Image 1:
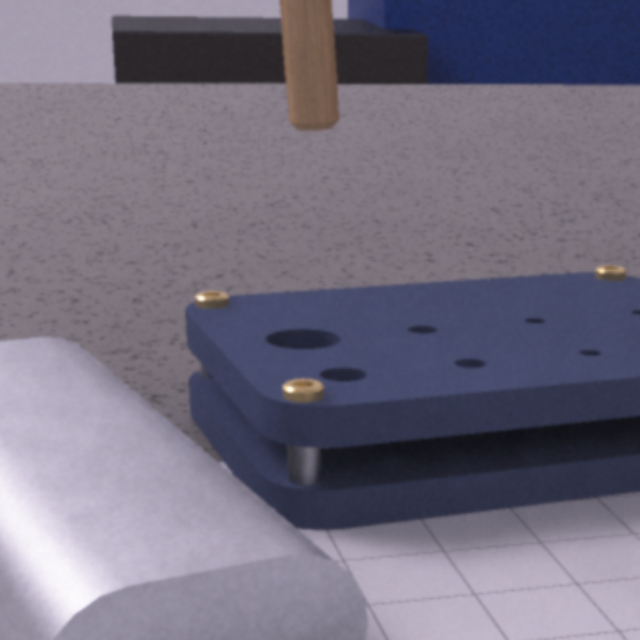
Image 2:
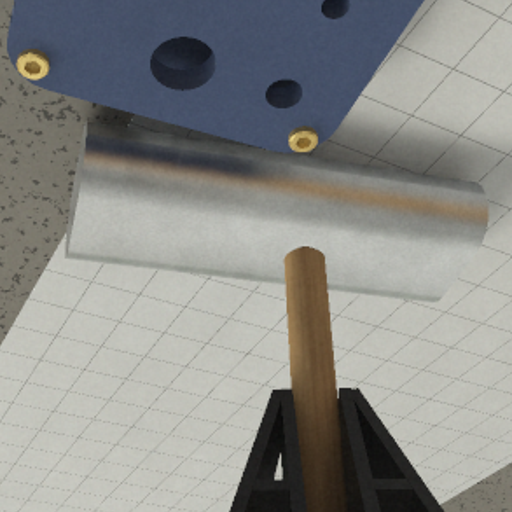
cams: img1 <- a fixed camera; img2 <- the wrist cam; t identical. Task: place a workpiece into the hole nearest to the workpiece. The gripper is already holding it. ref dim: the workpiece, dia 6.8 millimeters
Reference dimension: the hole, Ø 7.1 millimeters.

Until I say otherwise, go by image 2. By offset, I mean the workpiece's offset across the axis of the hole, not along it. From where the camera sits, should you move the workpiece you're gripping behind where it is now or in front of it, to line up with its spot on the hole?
In front

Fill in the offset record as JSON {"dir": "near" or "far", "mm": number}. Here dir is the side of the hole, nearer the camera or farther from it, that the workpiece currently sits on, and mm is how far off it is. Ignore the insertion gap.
{"dir": "far", "mm": 5.0}

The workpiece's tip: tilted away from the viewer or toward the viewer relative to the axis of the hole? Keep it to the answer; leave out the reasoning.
toward

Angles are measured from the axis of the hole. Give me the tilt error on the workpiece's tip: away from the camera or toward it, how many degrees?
Toward the camera, 2°

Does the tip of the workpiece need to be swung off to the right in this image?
No.

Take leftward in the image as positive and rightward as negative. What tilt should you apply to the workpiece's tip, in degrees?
3°
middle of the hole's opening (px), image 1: (343, 374)
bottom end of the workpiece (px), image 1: (315, 128)
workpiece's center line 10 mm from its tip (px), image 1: (309, 50)
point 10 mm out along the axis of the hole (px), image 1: (343, 307)
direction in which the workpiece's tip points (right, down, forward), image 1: [0.04, 0.91, 0.41]
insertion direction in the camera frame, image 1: [-0.02, 0.91, 0.42]
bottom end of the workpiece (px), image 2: (304, 254)
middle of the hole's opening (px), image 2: (284, 94)
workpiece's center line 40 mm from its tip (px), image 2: (320, 481)
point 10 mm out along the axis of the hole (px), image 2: (289, 129)
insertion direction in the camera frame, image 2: [-0.04, -0.78, 0.62]
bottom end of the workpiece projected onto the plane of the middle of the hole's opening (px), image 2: (283, 114)
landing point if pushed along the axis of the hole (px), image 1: (317, 381)
